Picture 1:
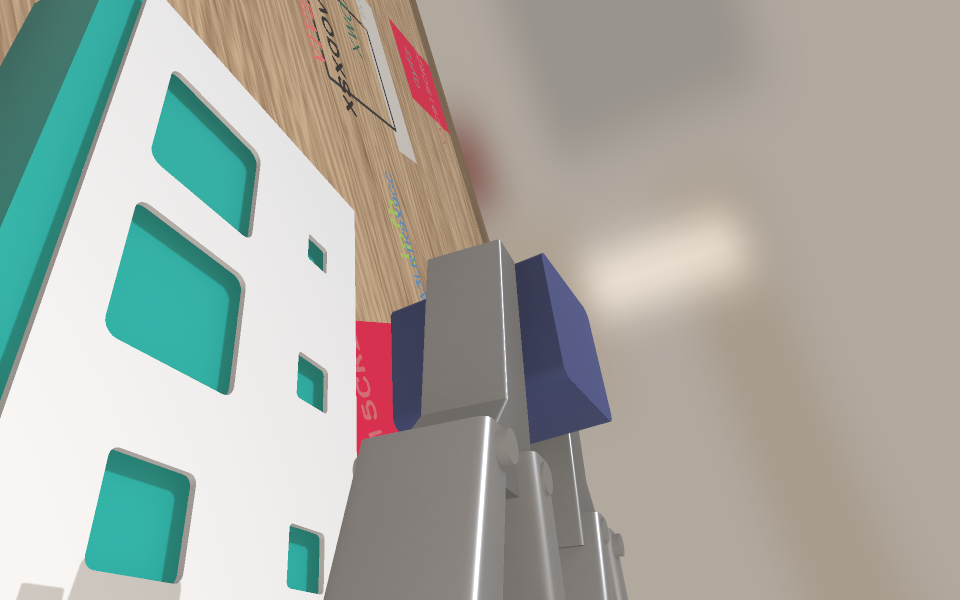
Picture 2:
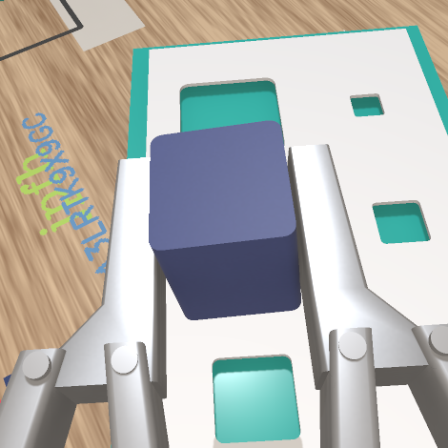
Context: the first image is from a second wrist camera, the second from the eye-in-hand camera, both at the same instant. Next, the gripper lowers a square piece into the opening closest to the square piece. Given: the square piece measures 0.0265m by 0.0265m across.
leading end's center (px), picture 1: (428, 388)
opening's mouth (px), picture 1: (146, 516)
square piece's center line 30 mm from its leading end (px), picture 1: (560, 344)
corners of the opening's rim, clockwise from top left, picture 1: (110, 444), (197, 475), (181, 585), (81, 568)
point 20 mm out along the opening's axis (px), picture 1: (215, 496)
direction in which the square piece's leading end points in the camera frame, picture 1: [-0.88, 0.33, 0.33]
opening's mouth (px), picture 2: (254, 396)
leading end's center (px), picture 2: (238, 261)
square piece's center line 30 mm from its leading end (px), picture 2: (220, 191)
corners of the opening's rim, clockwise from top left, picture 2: (211, 358), (290, 353), (301, 439), (215, 443)
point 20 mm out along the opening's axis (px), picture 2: (254, 376)
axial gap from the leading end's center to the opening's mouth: 76.1 mm
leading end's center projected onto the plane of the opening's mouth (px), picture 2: (243, 370)
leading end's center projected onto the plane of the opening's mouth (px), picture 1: (144, 476)

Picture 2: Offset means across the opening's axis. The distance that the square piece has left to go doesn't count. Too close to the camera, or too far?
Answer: Too far.

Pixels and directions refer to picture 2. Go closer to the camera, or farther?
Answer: Closer.

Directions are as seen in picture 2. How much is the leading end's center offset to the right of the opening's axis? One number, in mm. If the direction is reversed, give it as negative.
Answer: -3.2

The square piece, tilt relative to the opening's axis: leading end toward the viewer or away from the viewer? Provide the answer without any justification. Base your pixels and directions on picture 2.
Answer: away
